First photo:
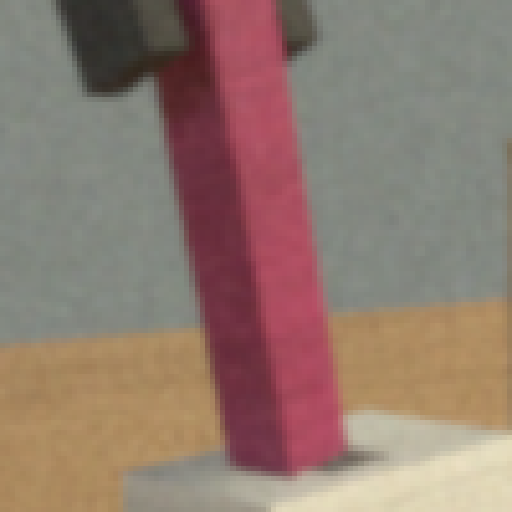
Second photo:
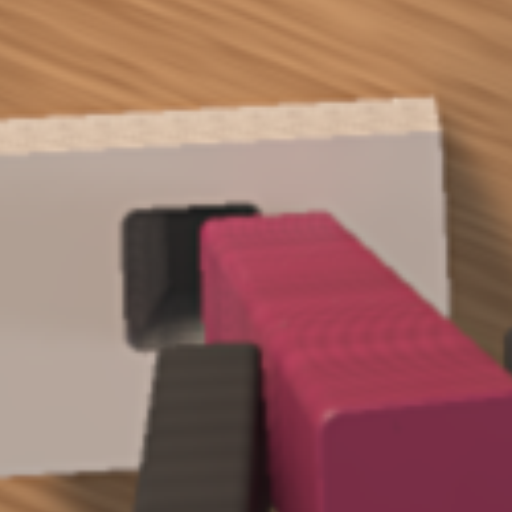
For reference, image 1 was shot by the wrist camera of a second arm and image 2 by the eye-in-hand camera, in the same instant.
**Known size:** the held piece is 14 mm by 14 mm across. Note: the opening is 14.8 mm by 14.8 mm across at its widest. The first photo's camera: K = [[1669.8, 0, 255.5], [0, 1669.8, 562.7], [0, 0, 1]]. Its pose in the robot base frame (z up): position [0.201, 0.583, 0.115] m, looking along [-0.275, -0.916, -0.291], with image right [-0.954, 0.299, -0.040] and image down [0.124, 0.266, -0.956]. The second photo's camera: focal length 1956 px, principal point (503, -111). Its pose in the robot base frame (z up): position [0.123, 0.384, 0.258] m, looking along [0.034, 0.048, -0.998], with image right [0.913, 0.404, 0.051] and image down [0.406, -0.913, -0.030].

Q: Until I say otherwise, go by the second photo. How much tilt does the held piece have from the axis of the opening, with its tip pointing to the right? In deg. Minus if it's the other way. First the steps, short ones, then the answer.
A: Tip at (270, 282)
50 mm back along its center line: (346, 389)
If it were straight, that would be at (226, 393)
The difference has a component of 118.9 px to the right
At about 13.03 px/mm, that's 118.9 / 13.03 = 9.1 mm
Its back end leans asin(9.1 / 50) = 10° that way, so its tip points to the left
=> -10
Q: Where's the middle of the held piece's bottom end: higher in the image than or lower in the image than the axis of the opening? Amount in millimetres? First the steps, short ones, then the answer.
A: Tip at (270, 282), opening at (194, 277)
Gap along the axis ≈ 1.4 mm
Pushed straight in, it lands at (271, 280)
Its miss has a component of 3.4 px toward the bottom of the picture
Scale that way ≈ 9.77 px/mm
Offset = 3.4 / 9.77 = 0.3 mm
=> Lower, 0.3 mm
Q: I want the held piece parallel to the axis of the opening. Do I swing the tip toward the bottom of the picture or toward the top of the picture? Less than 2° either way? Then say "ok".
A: ok
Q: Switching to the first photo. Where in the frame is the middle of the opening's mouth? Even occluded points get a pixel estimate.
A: (328, 458)
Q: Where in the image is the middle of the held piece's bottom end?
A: (288, 458)
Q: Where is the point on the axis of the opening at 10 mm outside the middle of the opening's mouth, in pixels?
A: (326, 394)
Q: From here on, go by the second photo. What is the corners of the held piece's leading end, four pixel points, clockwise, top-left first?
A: (199, 219), (335, 209), (341, 345), (204, 357)
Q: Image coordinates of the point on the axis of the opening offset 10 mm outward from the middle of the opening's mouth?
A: (183, 295)
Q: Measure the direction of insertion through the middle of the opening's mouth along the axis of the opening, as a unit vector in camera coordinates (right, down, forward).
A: [-0.05, 0.03, 1.00]
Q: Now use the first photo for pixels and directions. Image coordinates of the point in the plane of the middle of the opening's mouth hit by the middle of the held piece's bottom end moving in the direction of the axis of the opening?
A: (289, 467)
